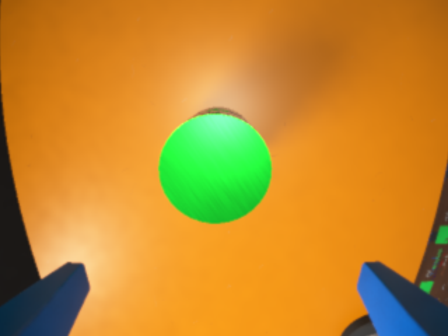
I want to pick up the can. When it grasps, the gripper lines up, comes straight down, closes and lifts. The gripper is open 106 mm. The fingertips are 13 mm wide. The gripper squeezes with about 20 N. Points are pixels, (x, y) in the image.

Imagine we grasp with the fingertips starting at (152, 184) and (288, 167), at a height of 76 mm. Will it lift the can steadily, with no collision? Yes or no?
Yes
